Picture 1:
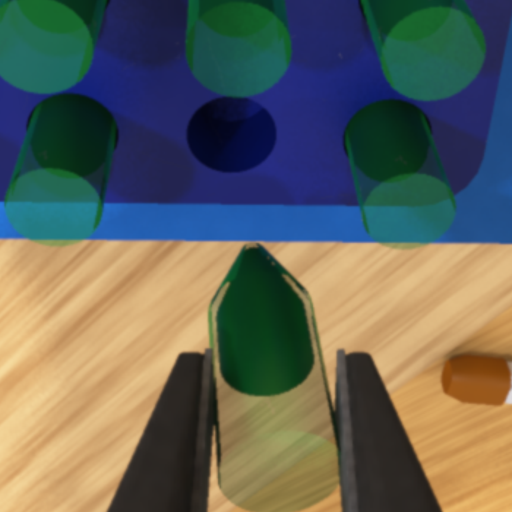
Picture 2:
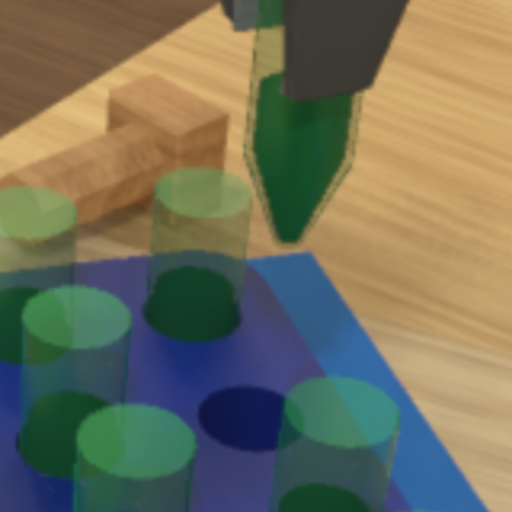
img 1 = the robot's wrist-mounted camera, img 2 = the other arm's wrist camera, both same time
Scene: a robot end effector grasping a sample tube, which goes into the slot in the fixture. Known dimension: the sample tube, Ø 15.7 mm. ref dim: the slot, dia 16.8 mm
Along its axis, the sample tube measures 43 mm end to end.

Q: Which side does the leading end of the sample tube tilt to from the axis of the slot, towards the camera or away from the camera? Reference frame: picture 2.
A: towards

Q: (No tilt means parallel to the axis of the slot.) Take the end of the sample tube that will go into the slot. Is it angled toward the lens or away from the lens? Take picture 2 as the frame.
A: Toward the lens

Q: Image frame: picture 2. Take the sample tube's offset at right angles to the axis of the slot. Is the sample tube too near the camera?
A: No
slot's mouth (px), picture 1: (231, 135)
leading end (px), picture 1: (252, 251)
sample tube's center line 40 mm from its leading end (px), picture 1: (279, 455)
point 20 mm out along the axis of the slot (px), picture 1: (233, 198)
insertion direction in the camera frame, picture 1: [-0.04, -0.53, 0.85]
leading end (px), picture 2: (287, 242)
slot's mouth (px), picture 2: (251, 418)
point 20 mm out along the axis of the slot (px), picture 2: (264, 312)
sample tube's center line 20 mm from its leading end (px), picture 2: (302, 118)
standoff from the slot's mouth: 0.0298 m
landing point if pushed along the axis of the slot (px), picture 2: (265, 403)
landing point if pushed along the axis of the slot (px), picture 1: (247, 151)

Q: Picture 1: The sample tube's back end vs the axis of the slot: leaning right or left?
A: right

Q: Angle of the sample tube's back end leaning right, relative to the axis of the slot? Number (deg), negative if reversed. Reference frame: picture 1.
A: 2.9
